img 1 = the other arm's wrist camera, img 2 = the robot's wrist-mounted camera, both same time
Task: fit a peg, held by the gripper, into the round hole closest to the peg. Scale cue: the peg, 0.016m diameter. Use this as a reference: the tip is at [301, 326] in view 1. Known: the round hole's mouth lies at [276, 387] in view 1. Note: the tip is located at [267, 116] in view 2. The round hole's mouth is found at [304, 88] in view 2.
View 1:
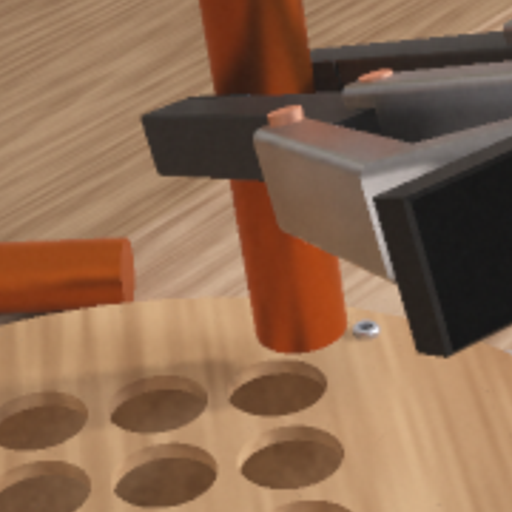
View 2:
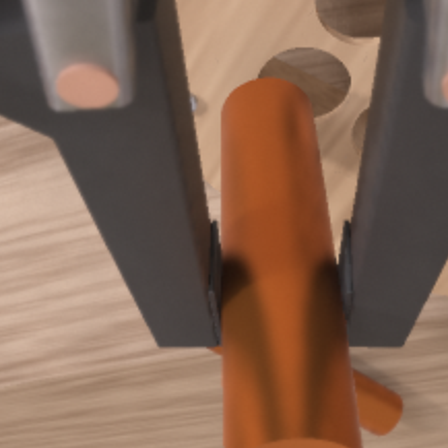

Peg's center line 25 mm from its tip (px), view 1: [282, 202]
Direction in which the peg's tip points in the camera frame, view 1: [0.13, 0.85, 0.51]
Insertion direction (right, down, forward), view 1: [0.08, 0.87, 0.49]
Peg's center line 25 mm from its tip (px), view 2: [274, 206]
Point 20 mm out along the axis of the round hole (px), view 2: [306, 150]
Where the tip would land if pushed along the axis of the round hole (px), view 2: [267, 89]
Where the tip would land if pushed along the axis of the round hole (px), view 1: [306, 371]
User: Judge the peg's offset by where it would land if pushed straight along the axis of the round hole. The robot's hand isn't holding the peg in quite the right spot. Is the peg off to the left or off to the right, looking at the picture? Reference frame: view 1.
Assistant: It's off to the right.
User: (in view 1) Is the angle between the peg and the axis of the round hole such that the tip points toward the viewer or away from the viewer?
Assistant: Away
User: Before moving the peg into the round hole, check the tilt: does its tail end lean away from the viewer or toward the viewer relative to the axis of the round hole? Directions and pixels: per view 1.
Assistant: Toward
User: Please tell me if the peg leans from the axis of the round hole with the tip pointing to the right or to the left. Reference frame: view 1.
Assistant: Right
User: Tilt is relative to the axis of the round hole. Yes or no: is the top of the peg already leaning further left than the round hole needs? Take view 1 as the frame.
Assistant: yes
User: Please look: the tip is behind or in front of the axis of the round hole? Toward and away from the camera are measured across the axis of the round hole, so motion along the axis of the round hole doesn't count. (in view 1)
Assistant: Behind
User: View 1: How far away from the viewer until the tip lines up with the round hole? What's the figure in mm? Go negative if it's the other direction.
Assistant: -3.8
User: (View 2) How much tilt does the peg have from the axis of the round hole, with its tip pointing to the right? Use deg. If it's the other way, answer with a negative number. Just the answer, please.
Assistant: -3
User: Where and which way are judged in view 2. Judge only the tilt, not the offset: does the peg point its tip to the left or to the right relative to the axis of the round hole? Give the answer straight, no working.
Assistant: Left
